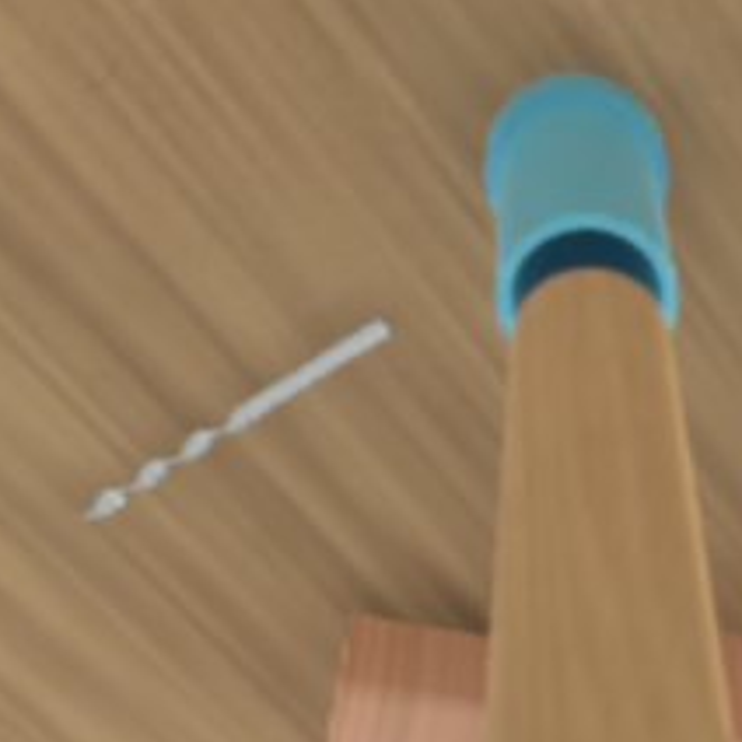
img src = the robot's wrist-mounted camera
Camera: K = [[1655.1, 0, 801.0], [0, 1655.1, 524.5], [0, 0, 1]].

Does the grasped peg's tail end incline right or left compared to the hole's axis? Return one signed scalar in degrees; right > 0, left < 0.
-1
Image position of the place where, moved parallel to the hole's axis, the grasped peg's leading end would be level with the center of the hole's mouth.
(587, 299)
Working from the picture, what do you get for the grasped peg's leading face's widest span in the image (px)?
136 px
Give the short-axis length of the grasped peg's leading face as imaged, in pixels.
125 px
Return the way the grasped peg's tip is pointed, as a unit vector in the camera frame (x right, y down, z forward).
[-0.13, -0.48, 0.87]
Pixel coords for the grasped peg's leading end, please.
(591, 340)
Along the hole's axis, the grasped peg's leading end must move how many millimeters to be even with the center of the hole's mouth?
12 mm
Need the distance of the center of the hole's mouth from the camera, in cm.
20.1 cm
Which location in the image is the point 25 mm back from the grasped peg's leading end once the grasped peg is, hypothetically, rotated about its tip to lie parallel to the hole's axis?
(599, 444)
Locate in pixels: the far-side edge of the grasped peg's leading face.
(595, 402)
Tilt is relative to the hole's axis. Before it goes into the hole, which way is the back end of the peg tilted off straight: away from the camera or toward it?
The back end is tilted 3° toward the camera.
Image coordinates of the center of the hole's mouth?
(587, 300)
